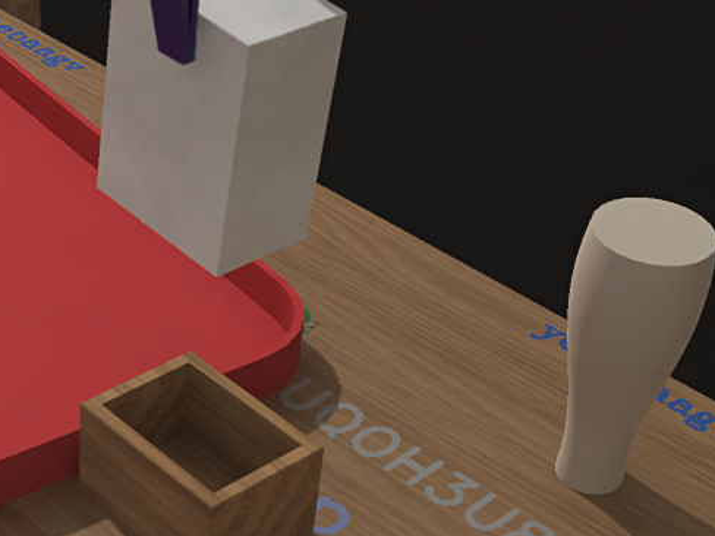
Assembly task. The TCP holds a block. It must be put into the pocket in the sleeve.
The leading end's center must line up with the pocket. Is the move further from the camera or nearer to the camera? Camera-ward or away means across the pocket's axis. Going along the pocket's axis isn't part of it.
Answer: Further
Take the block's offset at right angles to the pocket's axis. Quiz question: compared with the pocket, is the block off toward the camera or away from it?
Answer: Toward it
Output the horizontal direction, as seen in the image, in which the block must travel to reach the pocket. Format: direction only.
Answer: right
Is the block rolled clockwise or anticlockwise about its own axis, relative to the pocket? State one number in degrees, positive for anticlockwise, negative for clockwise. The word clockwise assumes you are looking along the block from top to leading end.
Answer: 0.6
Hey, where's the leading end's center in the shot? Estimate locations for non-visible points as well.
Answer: (200, 213)
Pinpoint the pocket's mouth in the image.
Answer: (200, 424)
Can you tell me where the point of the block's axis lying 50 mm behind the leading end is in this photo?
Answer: (226, 11)
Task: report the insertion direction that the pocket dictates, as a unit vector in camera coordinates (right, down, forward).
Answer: [-0.05, 0.74, 0.68]
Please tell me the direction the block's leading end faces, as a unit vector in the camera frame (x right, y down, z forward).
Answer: [-0.11, 0.71, 0.69]
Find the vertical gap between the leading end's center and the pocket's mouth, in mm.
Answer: 64.7 mm
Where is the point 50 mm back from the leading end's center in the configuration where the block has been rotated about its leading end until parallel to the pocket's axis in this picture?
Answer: (212, 7)
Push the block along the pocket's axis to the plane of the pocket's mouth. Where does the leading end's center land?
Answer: (187, 431)
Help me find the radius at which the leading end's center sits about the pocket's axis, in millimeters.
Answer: 4.5 mm
